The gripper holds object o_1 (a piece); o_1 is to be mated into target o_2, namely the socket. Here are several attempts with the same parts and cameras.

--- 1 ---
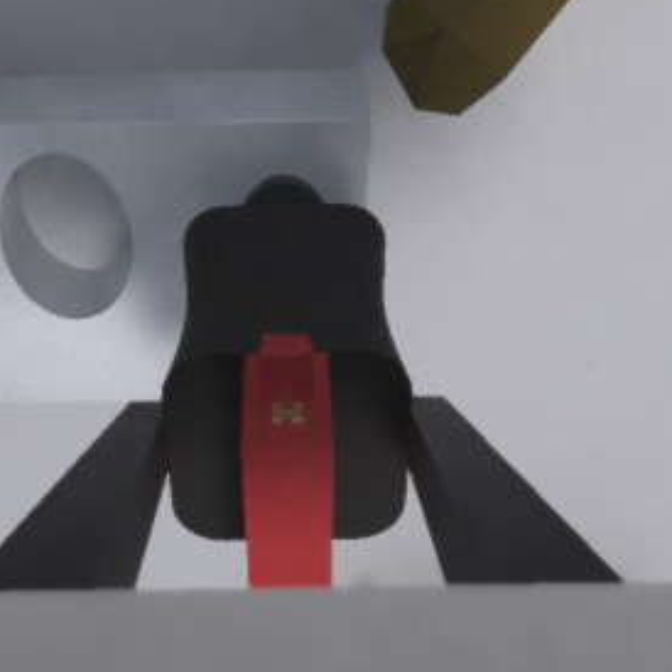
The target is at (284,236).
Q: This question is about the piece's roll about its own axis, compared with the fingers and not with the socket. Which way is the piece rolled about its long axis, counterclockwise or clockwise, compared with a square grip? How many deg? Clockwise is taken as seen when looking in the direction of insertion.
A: 0 degrees
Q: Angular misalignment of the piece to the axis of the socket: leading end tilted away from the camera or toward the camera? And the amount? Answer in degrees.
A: 0 degrees
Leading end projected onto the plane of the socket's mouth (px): (284,236)
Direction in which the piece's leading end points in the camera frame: [0.00, -0.55, 0.84]
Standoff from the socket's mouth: 1.1 mm

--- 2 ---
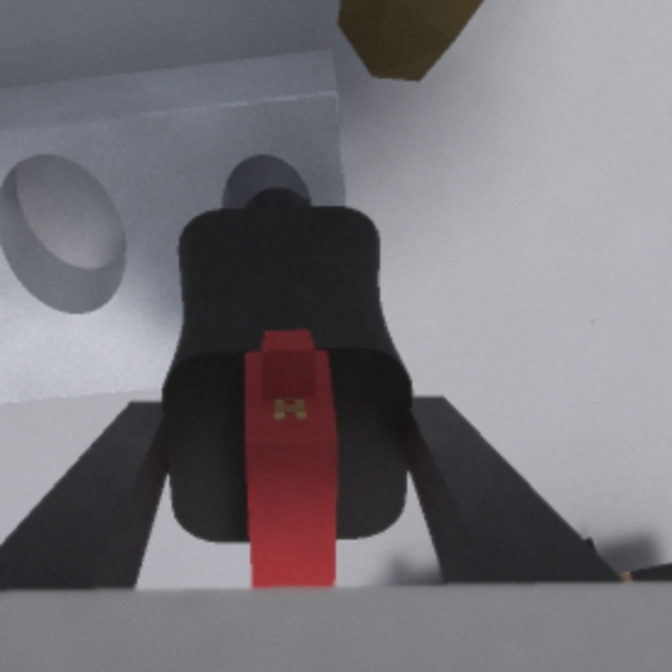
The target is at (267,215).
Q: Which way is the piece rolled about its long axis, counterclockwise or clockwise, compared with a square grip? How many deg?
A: 0 degrees
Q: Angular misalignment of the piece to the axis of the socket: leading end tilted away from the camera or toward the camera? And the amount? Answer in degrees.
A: 0 degrees
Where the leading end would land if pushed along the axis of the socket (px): (277,218)
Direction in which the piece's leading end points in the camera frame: [-0.02, -0.53, 0.85]
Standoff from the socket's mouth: 10.3 mm

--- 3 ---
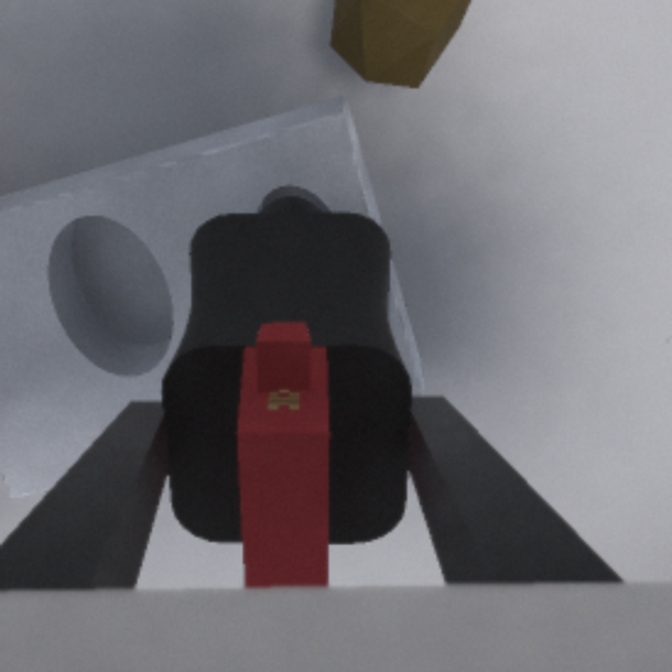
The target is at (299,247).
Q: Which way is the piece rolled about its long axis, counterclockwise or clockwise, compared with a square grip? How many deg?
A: 0 degrees
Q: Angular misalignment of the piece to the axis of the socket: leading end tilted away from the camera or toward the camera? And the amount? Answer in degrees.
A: Toward, 10 degrees
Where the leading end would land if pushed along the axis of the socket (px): (296,234)
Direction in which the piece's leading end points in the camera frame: [0.03, -0.50, 0.87]
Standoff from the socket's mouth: 13.9 mm

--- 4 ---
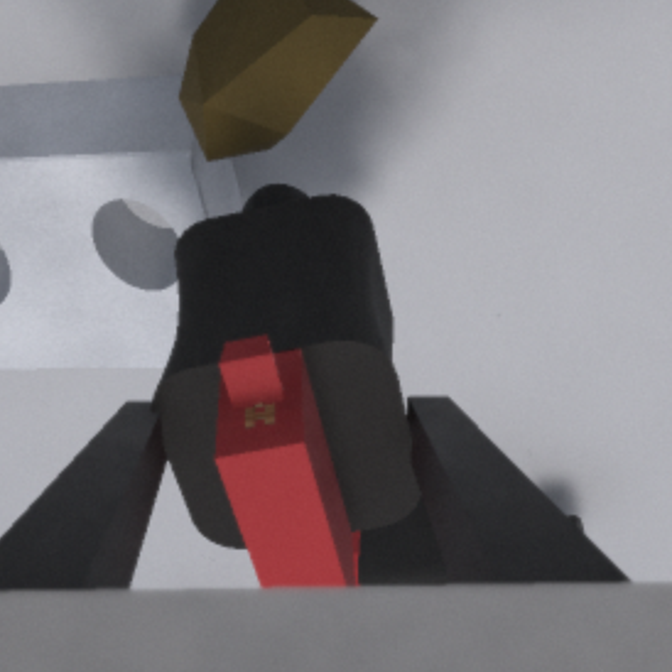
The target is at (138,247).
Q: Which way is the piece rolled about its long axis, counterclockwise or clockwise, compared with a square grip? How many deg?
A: Counterclockwise, 12 degrees
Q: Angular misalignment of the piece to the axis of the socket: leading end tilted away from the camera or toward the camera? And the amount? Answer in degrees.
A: Away, 16 degrees
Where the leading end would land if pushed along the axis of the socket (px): (287,225)
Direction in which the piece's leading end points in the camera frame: [0.00, -0.55, 0.84]
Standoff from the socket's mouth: 3.7 mm

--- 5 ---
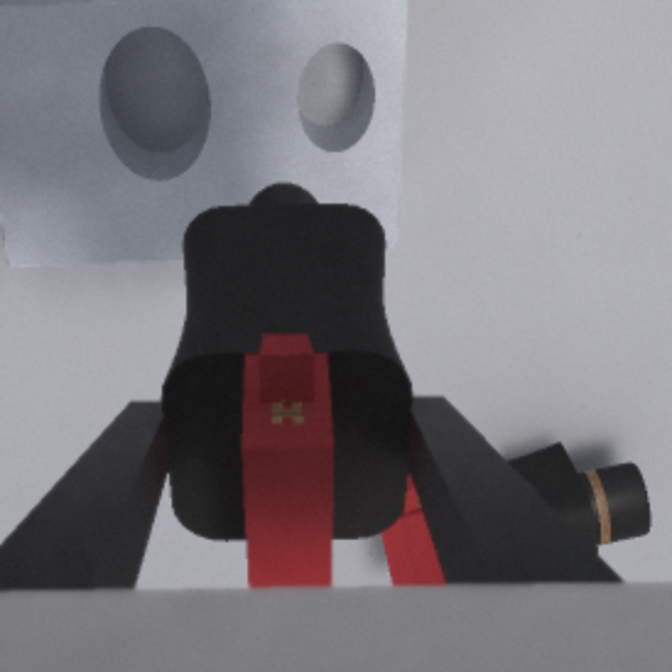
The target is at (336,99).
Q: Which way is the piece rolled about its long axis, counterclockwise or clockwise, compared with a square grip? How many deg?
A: 0 degrees
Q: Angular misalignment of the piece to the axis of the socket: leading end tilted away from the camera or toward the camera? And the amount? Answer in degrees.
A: Toward, 3 degrees
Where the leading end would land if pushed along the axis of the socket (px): (265,140)
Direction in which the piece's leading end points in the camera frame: [0.00, -0.55, 0.84]
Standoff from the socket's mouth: 53.0 mm
